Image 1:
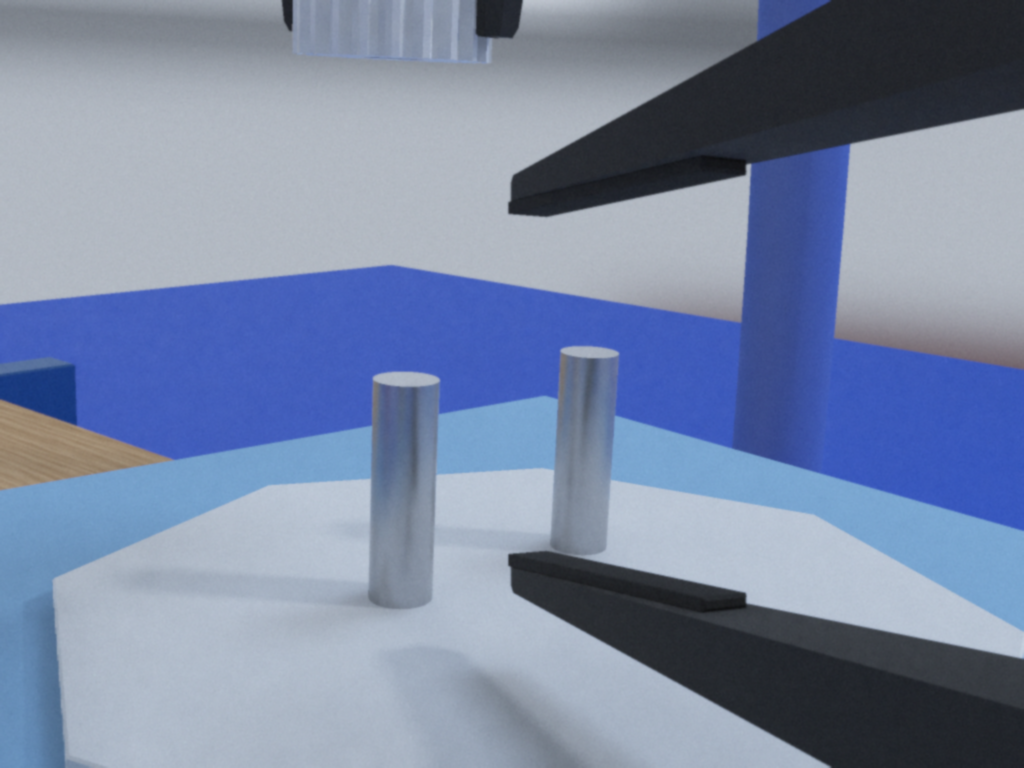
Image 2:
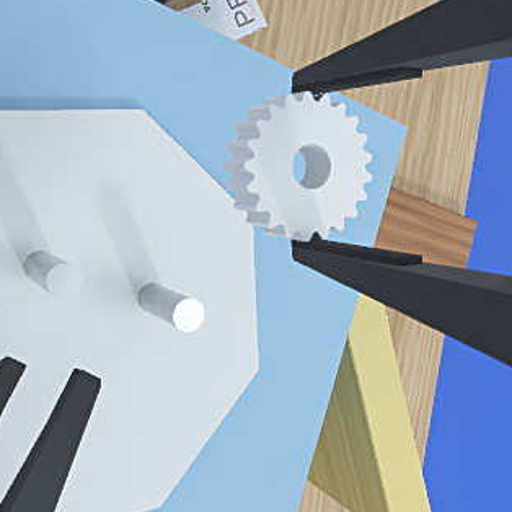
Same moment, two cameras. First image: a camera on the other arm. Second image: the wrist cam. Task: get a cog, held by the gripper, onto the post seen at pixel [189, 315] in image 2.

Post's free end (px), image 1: (589, 352)
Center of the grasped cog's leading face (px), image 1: (392, 58)
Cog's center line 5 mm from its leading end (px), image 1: (393, 24)
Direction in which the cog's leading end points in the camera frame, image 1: [-0.04, 0.97, 0.22]
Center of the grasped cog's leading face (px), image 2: (287, 166)
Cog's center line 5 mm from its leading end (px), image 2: (299, 166)
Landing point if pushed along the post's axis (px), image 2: (211, 166)
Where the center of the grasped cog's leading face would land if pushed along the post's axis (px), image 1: (386, 315)

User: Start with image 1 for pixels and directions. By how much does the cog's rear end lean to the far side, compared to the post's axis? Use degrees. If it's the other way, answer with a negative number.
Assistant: 0
